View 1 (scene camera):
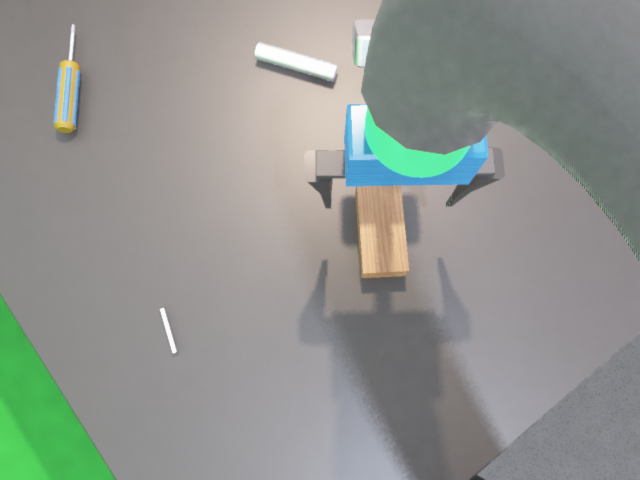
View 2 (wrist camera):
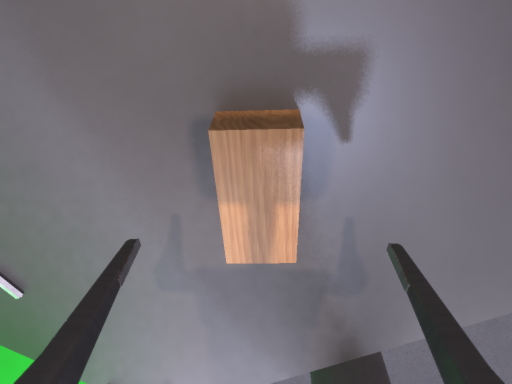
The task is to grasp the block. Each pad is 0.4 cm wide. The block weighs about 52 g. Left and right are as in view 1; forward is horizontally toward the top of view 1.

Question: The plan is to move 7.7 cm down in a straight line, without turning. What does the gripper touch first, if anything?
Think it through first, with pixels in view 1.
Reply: Path of the gripper's tip: [388, 205] to [379, 229]
Height above the table: 5.9 cm to -1.7 cm
After 6.1 cm, a finger hits the table at [433, 225].
Answer: The table
